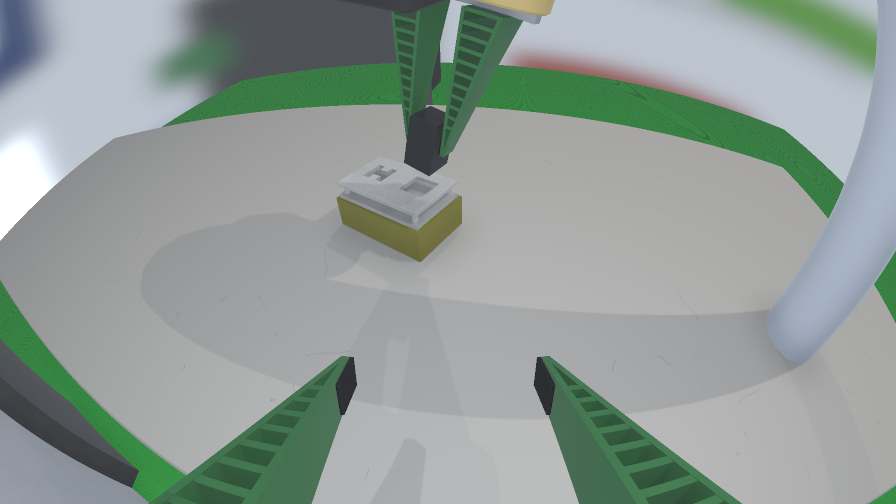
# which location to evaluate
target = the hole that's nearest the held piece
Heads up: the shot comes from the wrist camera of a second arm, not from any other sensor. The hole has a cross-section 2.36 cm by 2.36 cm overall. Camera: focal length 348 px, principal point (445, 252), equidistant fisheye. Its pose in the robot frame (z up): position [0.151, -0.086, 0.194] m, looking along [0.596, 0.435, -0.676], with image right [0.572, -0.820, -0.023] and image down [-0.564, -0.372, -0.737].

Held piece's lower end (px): (425, 164)
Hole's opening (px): (419, 186)
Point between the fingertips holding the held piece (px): (429, 144)
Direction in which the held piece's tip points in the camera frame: [-0.17, 0.63, 0.75]
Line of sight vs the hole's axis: 59°
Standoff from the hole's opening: 27 mm
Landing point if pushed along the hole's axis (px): (427, 194)
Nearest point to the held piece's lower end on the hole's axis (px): (417, 157)
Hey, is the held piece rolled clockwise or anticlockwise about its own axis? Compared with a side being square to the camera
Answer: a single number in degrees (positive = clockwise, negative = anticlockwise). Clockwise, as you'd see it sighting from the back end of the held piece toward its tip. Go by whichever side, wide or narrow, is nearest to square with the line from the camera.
31
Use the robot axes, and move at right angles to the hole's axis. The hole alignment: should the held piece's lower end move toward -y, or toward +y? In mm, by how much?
+y, 13 mm
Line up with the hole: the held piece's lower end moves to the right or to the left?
Left
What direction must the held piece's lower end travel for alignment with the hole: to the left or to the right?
Left
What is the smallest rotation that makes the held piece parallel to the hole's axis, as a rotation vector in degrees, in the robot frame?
[-13, 0, 0]
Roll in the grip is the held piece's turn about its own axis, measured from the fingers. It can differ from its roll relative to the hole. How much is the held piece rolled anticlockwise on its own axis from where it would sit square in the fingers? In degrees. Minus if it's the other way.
0
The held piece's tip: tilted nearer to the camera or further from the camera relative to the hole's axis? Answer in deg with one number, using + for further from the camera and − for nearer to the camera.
8
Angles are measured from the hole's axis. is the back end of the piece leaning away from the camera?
no
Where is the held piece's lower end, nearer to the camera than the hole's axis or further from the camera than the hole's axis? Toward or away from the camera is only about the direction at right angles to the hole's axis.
Nearer
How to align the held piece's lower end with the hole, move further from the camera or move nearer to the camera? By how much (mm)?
Further, 13 mm
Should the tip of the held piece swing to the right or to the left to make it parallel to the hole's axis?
Right
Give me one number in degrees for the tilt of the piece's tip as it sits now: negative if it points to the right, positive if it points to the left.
+10°
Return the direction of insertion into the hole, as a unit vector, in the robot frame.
[0.00, 0.00, -1.00]
